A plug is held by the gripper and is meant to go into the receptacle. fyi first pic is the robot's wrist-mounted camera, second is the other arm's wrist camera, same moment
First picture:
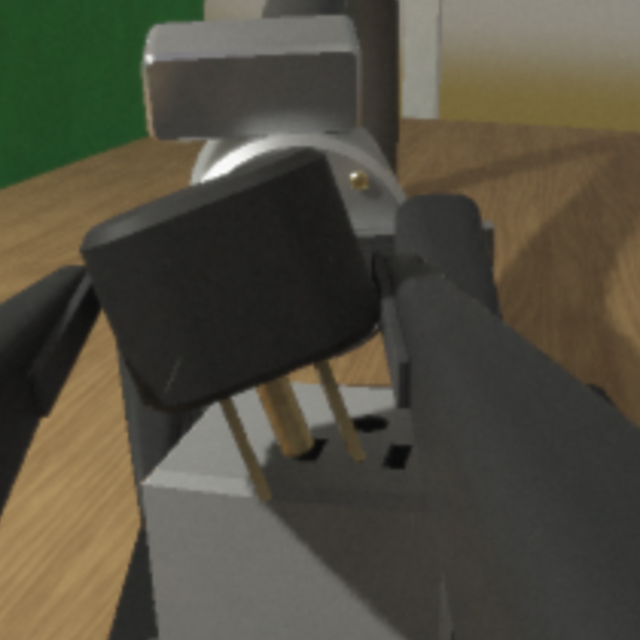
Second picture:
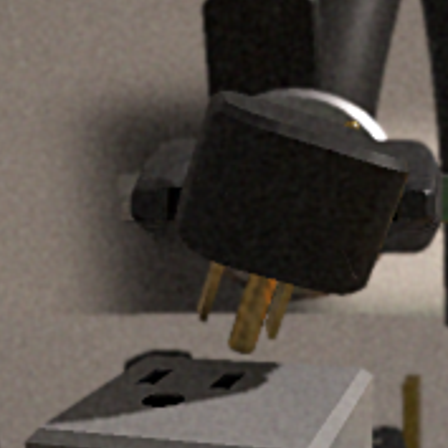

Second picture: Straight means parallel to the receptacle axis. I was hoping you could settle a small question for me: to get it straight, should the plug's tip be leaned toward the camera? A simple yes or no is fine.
Yes
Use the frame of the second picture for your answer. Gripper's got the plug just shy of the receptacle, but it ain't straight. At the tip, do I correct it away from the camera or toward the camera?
Toward
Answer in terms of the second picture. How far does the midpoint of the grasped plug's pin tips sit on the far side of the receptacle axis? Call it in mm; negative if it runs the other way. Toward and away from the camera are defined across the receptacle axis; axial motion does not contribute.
15.2
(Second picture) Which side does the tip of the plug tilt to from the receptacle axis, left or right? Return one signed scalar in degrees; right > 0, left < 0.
-19
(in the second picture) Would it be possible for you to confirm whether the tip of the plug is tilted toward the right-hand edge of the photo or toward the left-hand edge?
It is tilted toward the left-hand edge.
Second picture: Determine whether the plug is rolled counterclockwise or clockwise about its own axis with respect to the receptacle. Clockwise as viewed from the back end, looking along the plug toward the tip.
counterclockwise
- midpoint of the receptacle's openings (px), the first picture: (360, 438)
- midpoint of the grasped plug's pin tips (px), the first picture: (305, 463)
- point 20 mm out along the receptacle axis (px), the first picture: (359, 311)
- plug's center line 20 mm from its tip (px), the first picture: (249, 325)
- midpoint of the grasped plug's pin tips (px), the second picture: (237, 335)
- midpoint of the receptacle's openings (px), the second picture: (178, 388)
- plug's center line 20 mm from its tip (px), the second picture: (273, 228)
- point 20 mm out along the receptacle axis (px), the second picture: (170, 262)
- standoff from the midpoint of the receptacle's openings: 4.0 mm
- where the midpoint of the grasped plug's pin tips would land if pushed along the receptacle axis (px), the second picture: (238, 358)
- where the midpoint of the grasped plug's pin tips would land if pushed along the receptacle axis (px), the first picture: (306, 490)
